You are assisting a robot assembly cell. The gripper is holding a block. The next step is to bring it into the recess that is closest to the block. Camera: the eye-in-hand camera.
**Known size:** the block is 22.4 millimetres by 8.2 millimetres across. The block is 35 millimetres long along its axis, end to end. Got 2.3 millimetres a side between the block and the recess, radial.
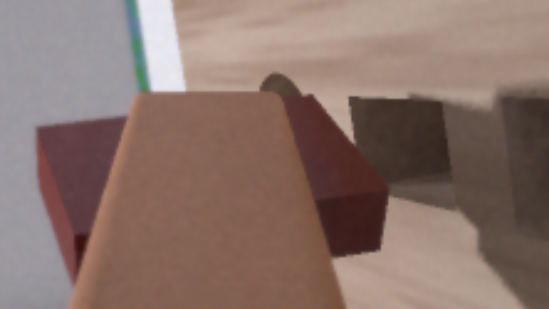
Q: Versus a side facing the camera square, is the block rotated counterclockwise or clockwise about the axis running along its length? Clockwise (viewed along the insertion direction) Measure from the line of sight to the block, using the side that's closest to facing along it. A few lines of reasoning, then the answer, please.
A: Across its tip, its midline runs from (341, 197) to (348, 138)
Square to the camera, that would run from (349, 203) to (340, 133)
So it's rolled about 34° clockwise
=> Clockwise
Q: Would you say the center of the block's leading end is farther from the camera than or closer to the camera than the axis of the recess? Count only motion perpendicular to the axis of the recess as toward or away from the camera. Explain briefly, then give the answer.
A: Tip at (345, 168), recess at (398, 149)
Gap along the axis ≈ 9.3 mm
Pushed straight in, it lands at (414, 154)
Its miss has a component of 15.3 px closer to the camera
Scale that way ≈ 3.44 px/mm
Offset = 15.3 / 3.44 = 4.4 mm
=> Closer
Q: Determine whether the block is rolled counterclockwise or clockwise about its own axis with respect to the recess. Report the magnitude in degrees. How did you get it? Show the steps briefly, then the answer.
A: Across its tip, its midline runs from (341, 197) to (348, 138)
Matched to the recess, that would run from (348, 202) to (342, 133)
So it's rolled about 27° clockwise
=> Clockwise, 27 deg
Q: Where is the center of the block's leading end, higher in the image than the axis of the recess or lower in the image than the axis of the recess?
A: Lower
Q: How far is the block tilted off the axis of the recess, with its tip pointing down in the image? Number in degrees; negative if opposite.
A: 4
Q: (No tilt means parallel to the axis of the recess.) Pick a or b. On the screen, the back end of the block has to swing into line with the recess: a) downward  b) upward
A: a
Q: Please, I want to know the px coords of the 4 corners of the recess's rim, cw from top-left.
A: (347, 96), (441, 100), (456, 212), (361, 189)
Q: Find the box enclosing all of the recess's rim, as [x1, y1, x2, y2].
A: [347, 96, 456, 212]
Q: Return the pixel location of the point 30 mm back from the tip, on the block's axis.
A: (94, 202)
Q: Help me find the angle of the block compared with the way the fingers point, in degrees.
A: 73 deg
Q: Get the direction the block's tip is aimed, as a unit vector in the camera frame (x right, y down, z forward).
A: [0.95, -0.14, 0.27]
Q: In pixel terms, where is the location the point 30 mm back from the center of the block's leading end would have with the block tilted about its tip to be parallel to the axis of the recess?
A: (96, 220)
